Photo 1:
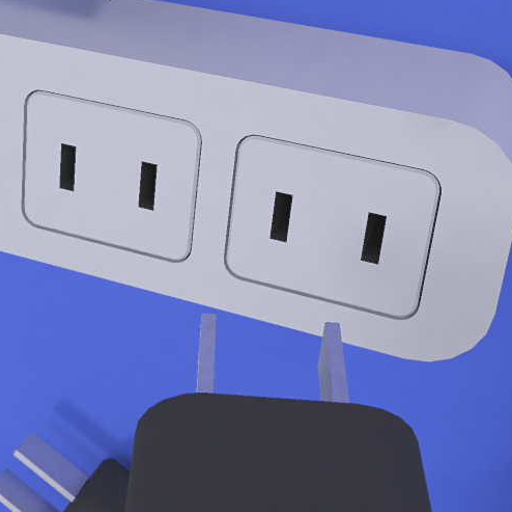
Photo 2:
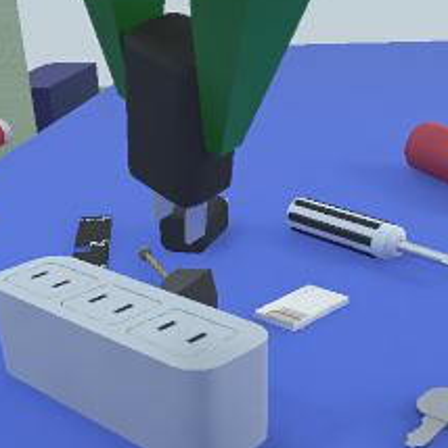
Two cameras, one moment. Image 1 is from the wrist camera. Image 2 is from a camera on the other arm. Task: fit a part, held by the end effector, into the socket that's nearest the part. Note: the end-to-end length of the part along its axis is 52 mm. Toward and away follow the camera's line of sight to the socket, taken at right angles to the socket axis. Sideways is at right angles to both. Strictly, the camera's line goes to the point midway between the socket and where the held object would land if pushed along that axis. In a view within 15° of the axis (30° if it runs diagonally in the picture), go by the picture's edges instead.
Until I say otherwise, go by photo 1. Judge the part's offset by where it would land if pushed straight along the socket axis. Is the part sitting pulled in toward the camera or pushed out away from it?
Pulled in toward the camera, 1.1 mm.

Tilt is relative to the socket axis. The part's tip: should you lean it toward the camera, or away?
away

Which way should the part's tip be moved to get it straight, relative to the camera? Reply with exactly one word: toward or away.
away

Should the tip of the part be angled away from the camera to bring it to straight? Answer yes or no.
yes

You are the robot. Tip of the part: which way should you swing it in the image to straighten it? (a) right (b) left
a

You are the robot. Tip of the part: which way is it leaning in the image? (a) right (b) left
b
